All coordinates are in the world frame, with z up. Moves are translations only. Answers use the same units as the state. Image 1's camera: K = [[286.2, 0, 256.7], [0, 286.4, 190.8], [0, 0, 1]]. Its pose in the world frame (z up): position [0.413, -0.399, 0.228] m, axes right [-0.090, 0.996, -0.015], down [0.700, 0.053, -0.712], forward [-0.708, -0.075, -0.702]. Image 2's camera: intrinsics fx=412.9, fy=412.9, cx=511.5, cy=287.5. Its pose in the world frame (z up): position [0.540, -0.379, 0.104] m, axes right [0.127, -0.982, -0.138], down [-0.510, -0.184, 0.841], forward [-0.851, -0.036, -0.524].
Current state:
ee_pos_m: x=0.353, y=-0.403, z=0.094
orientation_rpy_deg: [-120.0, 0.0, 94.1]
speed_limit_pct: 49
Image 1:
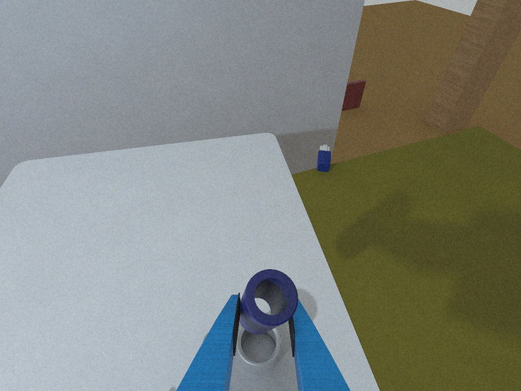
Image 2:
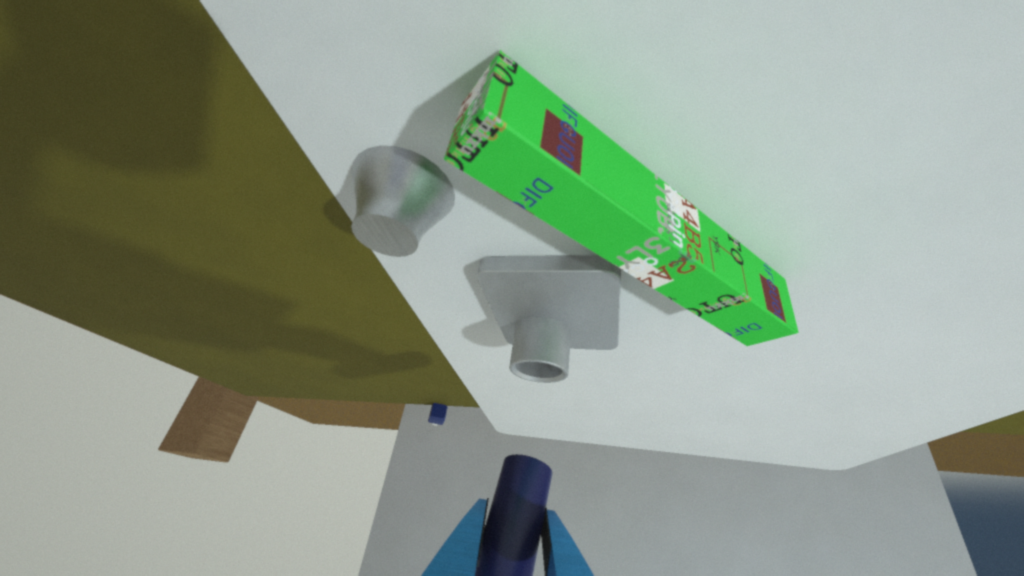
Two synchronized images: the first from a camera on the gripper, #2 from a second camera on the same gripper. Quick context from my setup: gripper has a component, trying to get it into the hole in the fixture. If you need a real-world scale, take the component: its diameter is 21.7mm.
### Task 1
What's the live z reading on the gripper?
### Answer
0.094 m
